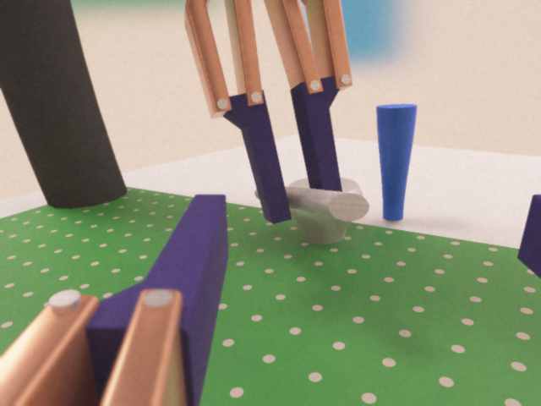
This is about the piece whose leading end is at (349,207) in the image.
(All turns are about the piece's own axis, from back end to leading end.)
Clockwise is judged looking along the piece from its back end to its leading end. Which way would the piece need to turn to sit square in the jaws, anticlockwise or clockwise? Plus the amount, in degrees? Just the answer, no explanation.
16° clockwise
